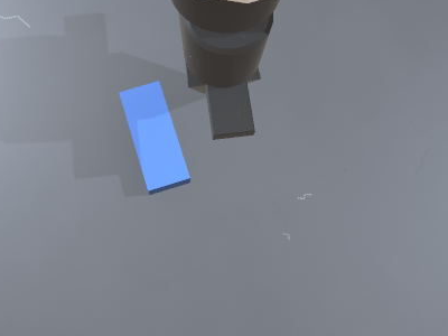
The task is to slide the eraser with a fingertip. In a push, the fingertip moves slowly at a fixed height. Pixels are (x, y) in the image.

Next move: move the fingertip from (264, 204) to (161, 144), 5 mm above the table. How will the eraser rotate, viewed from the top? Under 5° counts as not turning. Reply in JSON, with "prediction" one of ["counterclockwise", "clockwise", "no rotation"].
{"prediction": "clockwise"}
